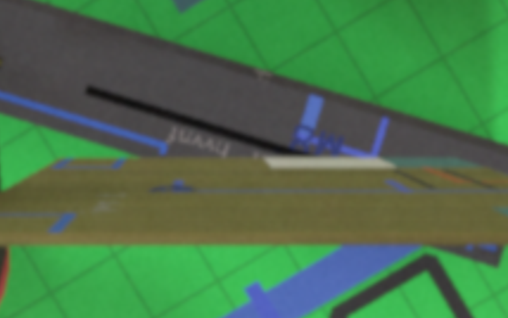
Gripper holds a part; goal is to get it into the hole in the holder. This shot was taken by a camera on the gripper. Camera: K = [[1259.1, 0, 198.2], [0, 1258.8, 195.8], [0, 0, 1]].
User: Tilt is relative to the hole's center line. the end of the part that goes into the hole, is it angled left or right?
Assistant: left

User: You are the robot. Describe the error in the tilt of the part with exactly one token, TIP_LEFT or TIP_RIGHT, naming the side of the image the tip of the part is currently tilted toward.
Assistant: TIP_LEFT

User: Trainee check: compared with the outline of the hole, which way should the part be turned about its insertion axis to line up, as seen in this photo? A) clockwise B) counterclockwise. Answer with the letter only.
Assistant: A

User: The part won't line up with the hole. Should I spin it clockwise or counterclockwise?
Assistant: Spin it 17° clockwise.

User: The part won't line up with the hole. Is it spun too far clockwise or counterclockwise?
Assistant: It's spun 17° too far counterclockwise.

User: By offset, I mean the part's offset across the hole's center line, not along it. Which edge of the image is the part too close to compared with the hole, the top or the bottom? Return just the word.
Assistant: bottom

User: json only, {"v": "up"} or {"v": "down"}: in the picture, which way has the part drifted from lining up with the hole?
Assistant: {"v": "down"}
